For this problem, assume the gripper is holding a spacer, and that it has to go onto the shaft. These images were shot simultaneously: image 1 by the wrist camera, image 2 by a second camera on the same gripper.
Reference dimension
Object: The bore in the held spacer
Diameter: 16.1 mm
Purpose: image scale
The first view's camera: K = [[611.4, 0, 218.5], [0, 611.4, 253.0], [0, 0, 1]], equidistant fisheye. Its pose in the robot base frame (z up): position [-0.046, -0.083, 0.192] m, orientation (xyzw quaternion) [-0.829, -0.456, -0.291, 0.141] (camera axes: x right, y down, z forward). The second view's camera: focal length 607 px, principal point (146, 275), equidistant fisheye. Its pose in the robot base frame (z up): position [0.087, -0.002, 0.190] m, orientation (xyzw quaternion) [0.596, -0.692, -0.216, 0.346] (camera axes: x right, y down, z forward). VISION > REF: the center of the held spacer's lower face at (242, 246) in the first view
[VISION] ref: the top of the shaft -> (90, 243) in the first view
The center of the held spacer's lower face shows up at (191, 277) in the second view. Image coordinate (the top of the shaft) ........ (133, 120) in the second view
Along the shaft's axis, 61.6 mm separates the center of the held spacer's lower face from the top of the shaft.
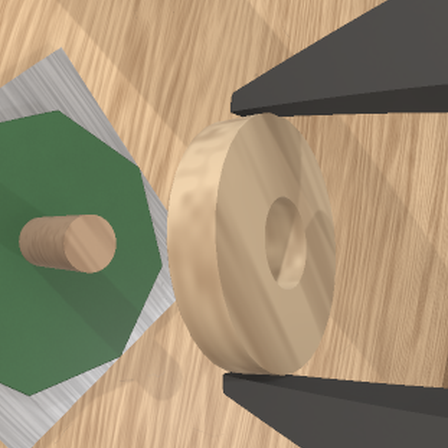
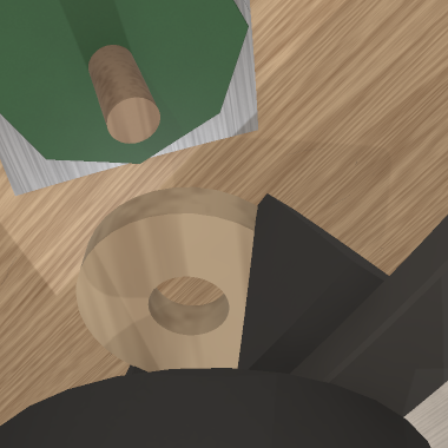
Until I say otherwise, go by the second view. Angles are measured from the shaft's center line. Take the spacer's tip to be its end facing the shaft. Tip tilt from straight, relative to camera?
11° away from the camera.
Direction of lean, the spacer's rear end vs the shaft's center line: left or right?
Left
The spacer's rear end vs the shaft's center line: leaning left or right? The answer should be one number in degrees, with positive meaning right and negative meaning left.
-17
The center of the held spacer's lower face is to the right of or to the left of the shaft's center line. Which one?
Left
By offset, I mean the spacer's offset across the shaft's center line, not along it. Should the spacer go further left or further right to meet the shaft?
right
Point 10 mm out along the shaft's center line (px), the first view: (107, 244)
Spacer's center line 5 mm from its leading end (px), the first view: (267, 244)
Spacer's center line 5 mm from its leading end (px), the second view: (189, 294)
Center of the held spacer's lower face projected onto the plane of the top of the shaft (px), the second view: (131, 122)
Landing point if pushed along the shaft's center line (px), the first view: (92, 241)
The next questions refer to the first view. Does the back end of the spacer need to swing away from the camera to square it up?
No
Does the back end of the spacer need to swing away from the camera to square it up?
No
